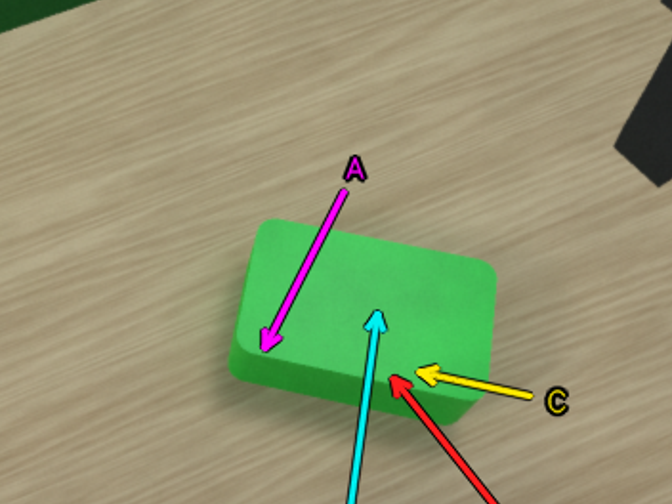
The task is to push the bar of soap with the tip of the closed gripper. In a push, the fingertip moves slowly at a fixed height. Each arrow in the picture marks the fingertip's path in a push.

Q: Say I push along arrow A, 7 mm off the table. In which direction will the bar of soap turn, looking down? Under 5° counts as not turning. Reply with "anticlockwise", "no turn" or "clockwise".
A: anticlockwise
